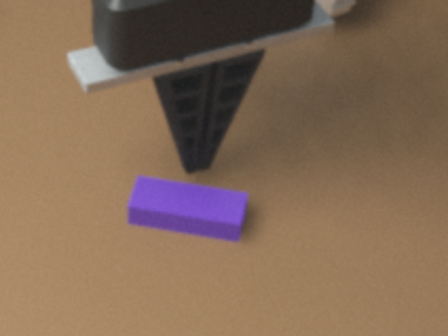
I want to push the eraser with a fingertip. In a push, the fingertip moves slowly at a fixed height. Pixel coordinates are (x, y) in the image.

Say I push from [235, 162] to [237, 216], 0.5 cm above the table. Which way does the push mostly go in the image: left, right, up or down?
down

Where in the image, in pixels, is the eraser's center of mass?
[187, 208]

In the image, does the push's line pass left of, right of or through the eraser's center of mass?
Right of it

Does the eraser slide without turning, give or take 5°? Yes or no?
No
